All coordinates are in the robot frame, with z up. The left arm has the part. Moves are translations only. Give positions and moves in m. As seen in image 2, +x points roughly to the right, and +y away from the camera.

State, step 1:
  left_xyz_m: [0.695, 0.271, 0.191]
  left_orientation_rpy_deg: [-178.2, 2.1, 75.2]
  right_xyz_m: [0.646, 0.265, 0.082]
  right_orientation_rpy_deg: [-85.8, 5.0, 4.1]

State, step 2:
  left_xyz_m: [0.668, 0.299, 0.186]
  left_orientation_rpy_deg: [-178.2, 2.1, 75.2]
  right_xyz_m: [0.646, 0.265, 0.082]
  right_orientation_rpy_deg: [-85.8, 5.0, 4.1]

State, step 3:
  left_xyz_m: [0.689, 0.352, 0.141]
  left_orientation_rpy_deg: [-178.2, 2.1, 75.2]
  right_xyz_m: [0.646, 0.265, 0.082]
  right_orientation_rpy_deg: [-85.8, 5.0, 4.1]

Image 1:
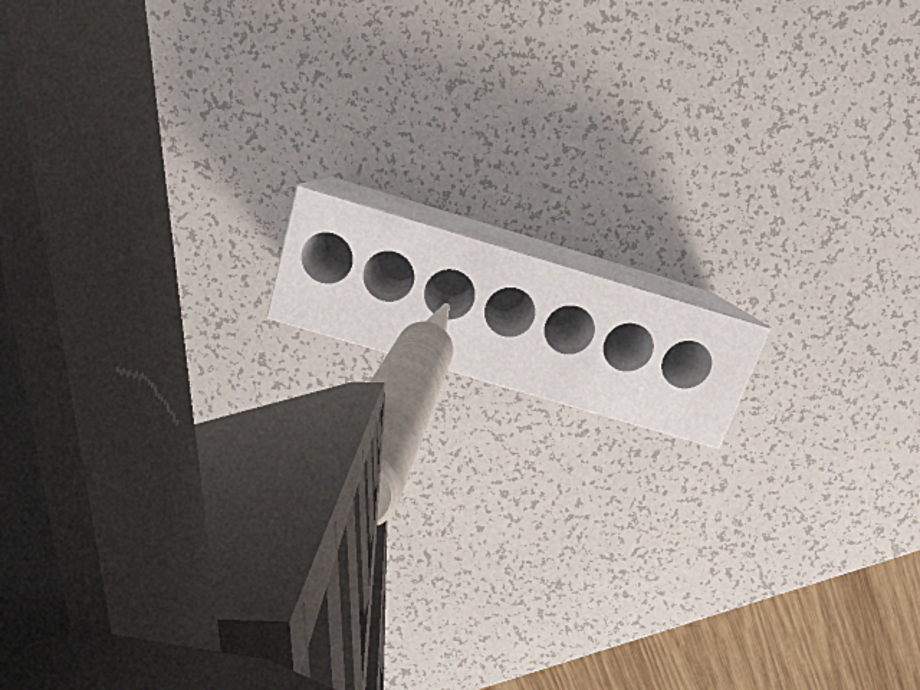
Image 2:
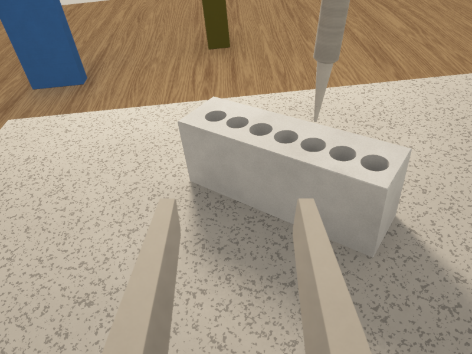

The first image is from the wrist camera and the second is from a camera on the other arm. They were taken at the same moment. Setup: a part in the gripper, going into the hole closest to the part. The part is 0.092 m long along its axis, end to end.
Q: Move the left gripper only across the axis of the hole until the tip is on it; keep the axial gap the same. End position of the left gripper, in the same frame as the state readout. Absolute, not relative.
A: [0.689, 0.352, 0.141]
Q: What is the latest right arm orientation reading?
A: [-85.8, 5.0, 4.1]
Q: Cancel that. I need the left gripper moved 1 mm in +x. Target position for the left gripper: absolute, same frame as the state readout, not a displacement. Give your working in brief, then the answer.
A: Now at [0.689, 0.352, 0.141]
Move by [0.001, 0.000, 0.000]
x: 0.689 + 0.001 = 0.690
y: 0.352 + 0.000 = 0.352
z: 0.141 + 0.000 = 0.141
=> [0.690, 0.352, 0.141]
